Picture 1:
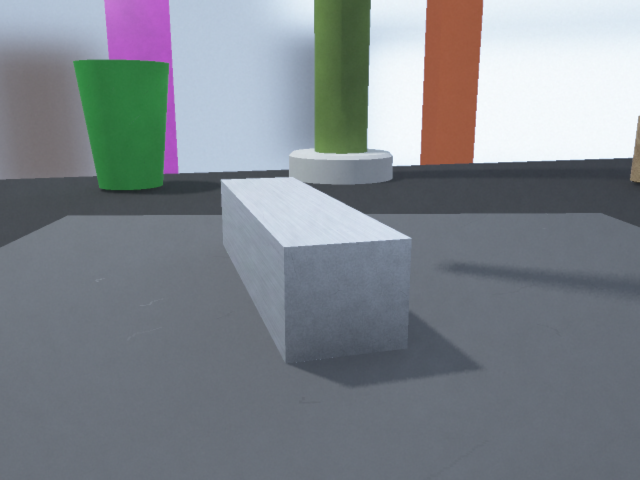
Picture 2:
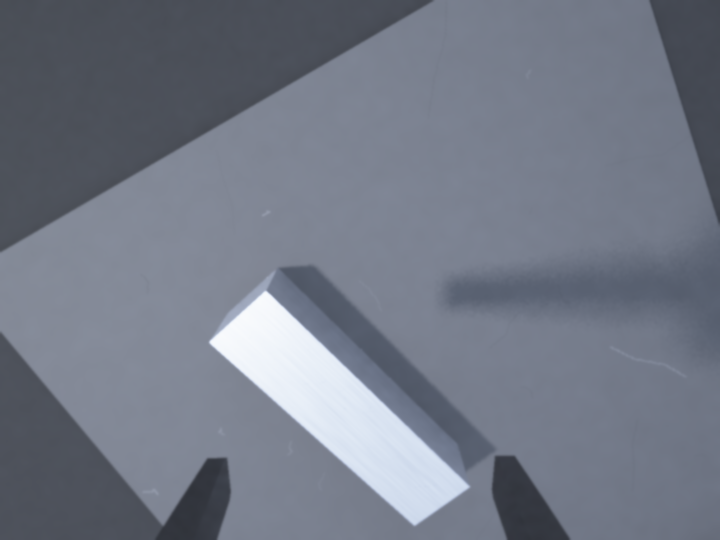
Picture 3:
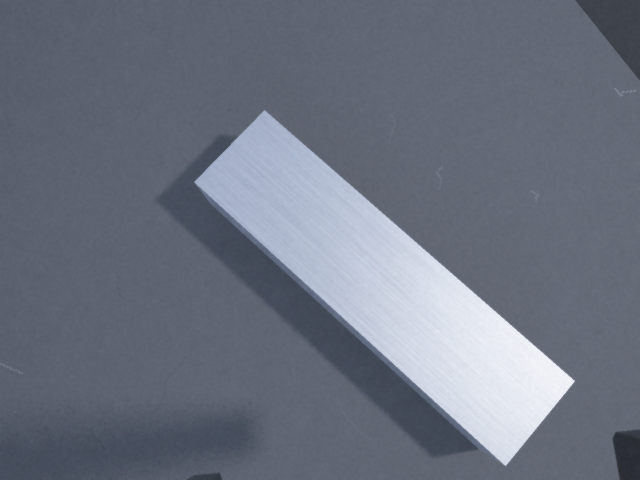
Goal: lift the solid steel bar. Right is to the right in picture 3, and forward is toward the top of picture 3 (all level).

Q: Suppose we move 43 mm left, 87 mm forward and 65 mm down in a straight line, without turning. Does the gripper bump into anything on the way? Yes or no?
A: No
